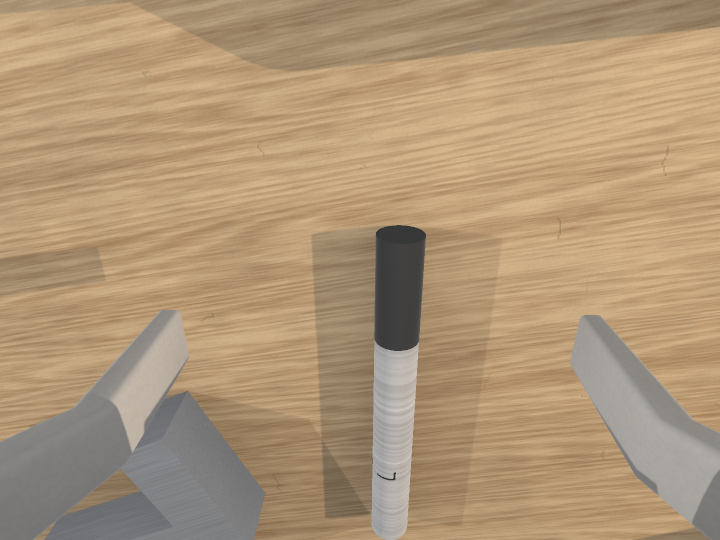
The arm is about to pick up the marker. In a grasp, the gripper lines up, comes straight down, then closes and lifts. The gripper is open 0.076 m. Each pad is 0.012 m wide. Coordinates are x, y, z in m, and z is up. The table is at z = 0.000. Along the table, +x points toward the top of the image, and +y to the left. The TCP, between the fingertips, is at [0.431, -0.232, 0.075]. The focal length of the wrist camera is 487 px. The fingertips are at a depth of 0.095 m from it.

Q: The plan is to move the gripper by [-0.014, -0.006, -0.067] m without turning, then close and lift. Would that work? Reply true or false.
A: true

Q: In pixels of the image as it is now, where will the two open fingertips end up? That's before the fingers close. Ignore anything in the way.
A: [282, 257] and [513, 259]

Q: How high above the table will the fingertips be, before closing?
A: 0.008 m
